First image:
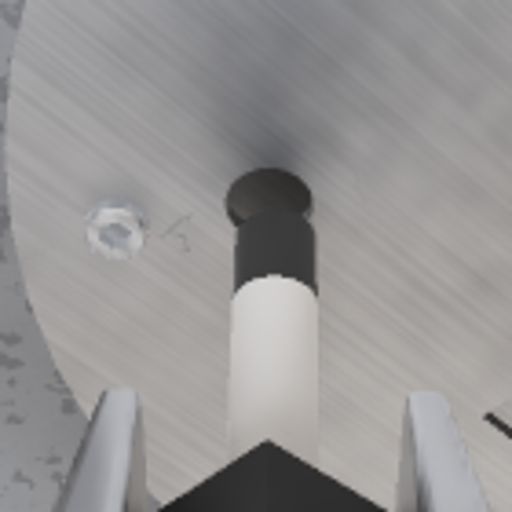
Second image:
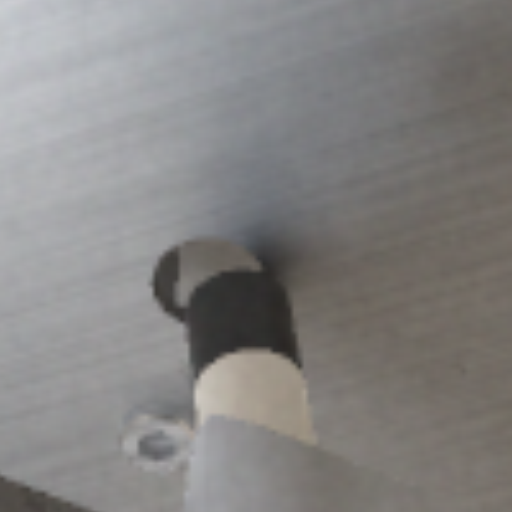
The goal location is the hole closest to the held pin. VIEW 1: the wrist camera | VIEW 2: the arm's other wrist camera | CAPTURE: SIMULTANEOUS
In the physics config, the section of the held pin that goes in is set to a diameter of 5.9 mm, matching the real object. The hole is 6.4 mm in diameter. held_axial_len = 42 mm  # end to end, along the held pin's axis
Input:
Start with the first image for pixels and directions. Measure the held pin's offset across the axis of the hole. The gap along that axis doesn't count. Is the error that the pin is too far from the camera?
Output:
Yes
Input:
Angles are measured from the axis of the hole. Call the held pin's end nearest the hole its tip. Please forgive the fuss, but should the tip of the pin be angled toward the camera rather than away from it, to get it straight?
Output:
No
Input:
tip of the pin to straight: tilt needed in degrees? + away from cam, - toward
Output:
+8°
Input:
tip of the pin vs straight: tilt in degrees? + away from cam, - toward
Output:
-8°
